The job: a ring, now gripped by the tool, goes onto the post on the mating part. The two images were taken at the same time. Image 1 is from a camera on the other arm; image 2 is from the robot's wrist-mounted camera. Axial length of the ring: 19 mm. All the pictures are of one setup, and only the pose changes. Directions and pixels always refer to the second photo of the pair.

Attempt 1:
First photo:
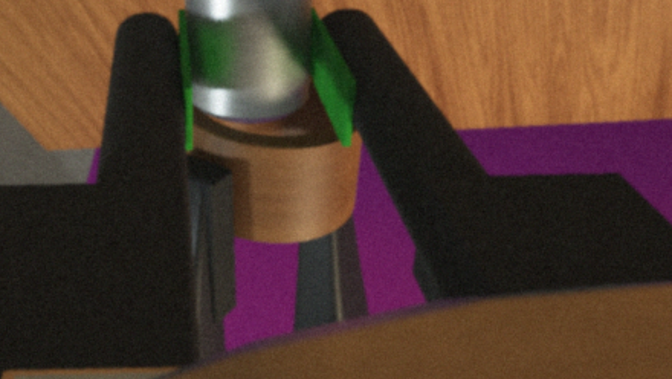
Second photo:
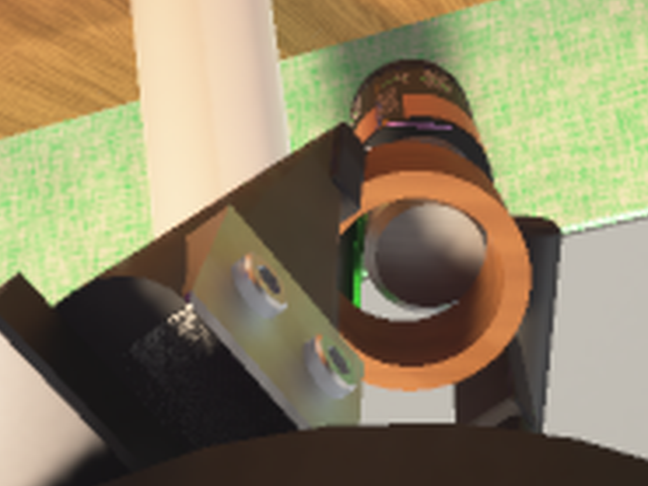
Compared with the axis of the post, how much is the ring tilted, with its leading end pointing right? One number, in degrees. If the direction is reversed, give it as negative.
-3
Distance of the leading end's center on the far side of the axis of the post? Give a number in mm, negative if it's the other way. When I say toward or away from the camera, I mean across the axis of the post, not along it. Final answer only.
-3.3
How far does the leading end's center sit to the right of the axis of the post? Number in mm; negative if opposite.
-4.0

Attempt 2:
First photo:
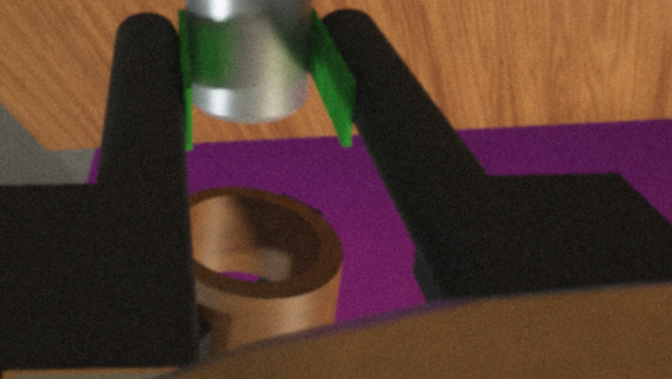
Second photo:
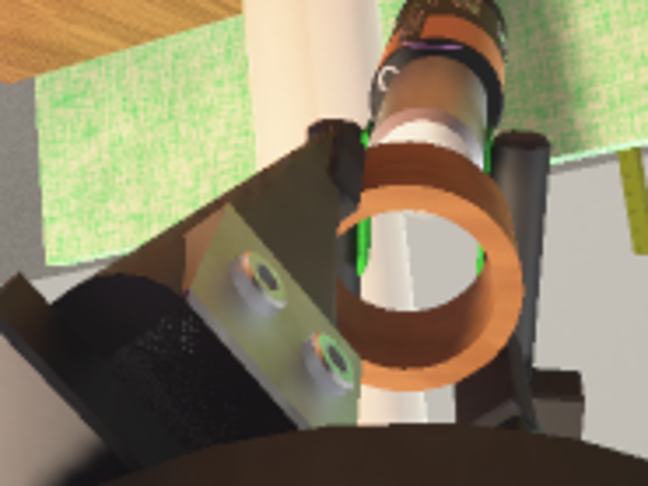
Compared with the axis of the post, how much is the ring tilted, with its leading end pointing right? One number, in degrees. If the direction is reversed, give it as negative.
-4
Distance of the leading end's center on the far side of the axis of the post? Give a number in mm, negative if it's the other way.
2.5
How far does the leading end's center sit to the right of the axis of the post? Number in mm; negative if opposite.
-0.2

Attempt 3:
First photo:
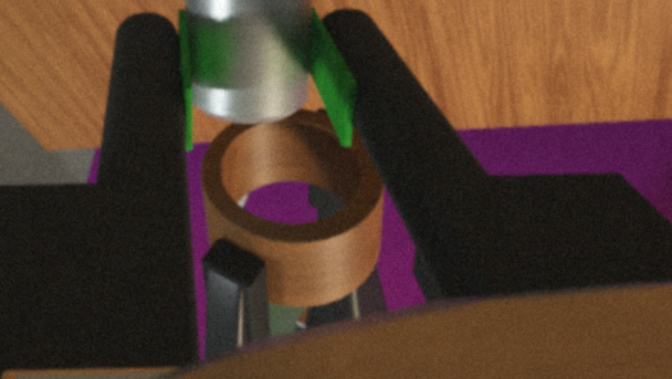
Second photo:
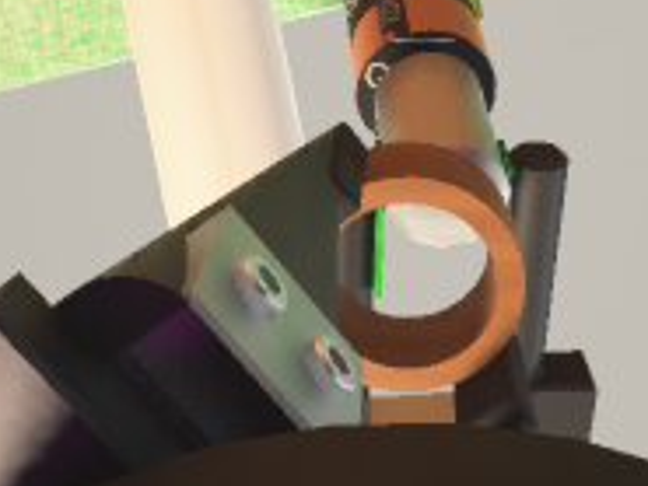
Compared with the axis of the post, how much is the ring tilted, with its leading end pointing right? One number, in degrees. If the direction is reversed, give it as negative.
3
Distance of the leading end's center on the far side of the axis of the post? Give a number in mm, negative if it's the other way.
-5.6
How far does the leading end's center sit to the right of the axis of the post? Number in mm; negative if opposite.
-8.6

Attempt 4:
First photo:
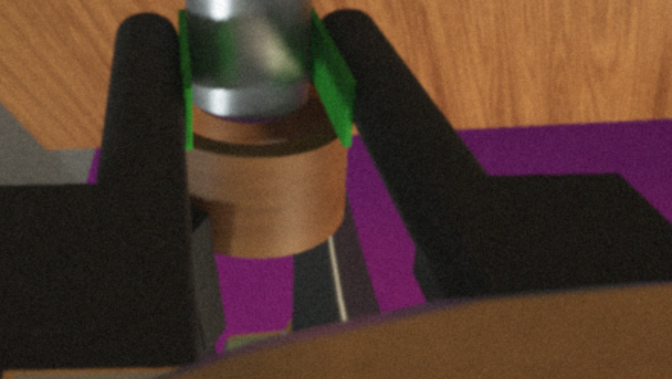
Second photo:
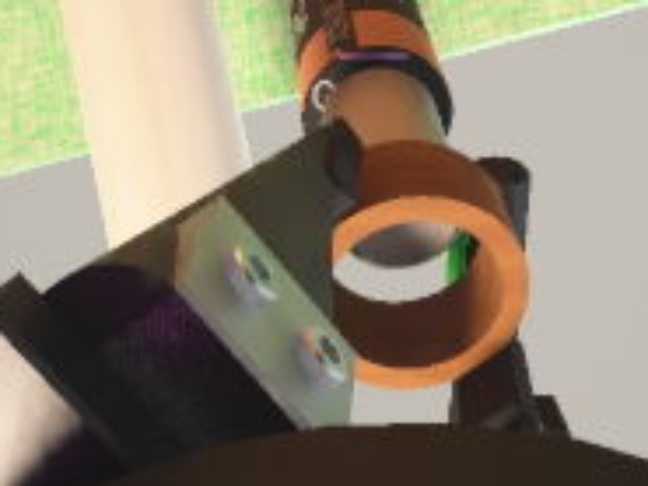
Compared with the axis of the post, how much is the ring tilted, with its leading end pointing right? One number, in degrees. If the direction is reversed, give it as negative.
0
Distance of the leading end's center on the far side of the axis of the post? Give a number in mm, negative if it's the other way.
2.9
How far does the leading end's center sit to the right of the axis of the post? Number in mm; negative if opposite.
-0.7

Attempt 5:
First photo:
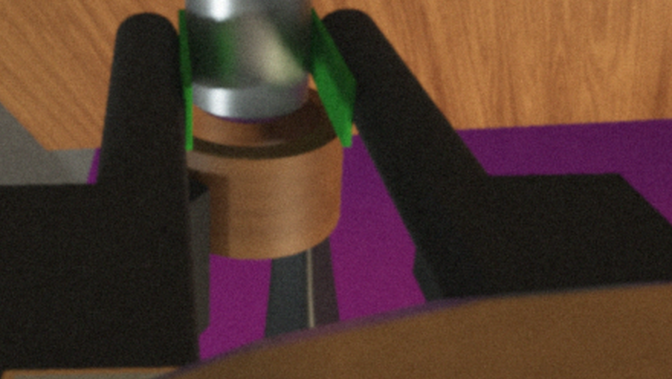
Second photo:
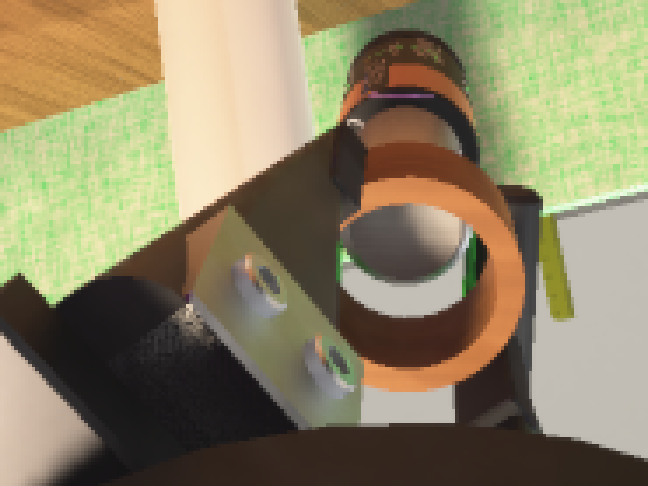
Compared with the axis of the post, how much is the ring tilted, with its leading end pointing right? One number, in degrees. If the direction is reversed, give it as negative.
0
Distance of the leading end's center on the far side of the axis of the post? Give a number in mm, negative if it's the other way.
2.3
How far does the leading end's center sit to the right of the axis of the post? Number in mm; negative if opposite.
0.5
